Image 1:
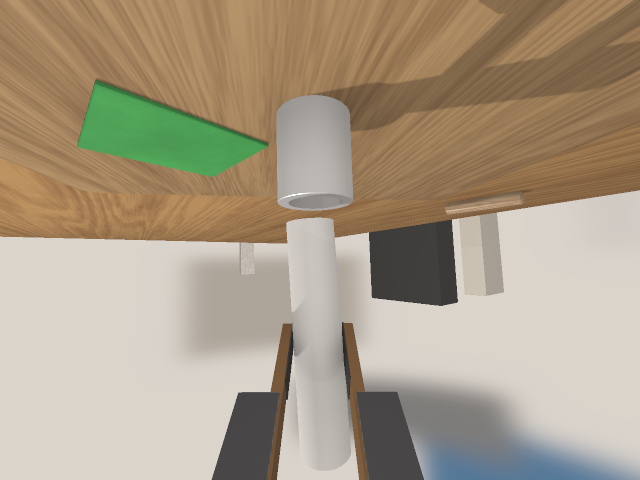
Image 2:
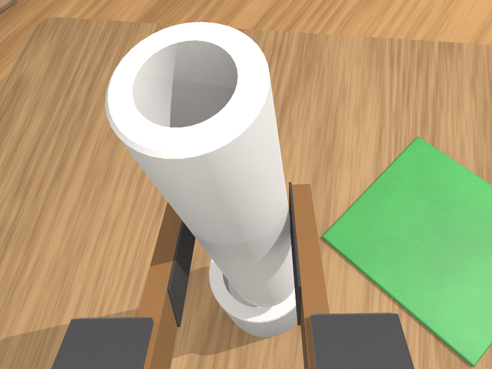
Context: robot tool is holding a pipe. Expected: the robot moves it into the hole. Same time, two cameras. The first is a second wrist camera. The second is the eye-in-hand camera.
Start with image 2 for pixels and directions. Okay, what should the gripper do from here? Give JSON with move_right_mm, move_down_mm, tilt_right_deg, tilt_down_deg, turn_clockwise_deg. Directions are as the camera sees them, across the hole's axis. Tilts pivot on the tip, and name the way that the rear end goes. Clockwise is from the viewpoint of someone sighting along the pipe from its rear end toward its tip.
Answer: {"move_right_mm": -3.1, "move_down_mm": -4.0, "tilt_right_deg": 2, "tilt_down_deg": 0, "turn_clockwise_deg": 0}
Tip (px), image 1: (309, 222)
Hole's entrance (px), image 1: (315, 203)
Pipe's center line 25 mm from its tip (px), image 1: (313, 272)
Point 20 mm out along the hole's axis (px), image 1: (316, 241)
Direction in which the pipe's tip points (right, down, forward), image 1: [-0.07, -0.99, 0.09]
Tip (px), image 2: (264, 273)
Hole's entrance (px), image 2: (258, 270)
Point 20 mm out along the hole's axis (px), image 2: (254, 255)
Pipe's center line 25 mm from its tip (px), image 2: (256, 253)
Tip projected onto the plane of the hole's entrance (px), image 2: (266, 280)
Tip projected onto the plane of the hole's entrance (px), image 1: (309, 201)
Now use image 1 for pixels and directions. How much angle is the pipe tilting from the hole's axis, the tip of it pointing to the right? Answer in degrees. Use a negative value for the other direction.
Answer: -2.5
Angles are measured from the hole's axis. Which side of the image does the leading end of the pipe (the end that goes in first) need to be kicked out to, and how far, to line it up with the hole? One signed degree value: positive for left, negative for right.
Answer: -2.5°
